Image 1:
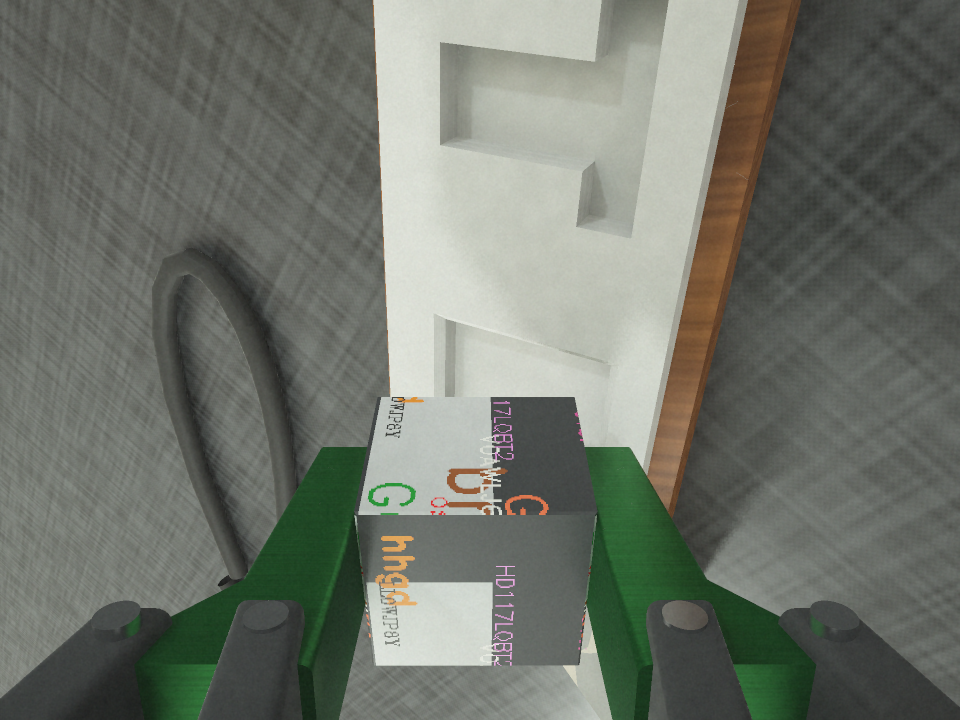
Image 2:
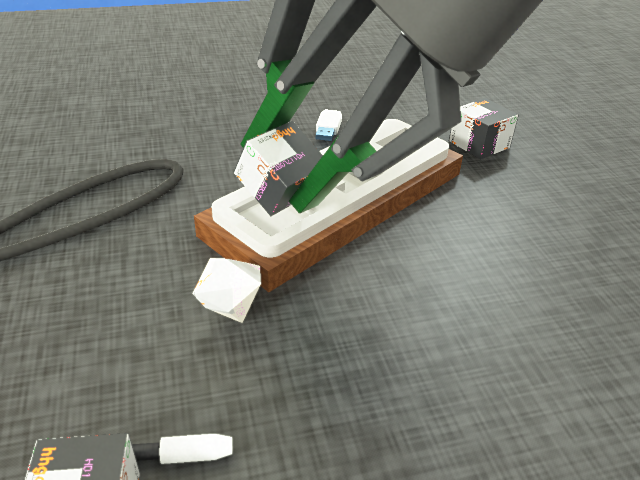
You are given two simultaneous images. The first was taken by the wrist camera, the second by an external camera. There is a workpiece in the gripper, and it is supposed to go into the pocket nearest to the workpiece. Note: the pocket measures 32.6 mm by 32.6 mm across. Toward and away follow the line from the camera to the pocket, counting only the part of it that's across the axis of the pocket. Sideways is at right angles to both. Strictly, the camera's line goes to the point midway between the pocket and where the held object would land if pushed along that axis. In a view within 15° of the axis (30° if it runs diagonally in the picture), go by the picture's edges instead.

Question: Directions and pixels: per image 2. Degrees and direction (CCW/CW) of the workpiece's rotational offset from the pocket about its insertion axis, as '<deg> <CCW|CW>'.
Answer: 2 CCW

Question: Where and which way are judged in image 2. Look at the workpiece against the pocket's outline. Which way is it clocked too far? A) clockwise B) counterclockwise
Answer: B

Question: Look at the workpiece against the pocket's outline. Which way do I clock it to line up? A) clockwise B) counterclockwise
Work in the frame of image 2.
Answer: A

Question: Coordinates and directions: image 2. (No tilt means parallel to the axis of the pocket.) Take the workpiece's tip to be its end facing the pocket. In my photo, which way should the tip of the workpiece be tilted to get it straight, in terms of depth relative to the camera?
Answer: Toward the camera

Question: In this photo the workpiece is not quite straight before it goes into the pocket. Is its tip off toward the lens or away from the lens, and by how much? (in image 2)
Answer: Away from the lens, 20°

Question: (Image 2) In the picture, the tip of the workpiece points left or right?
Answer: left
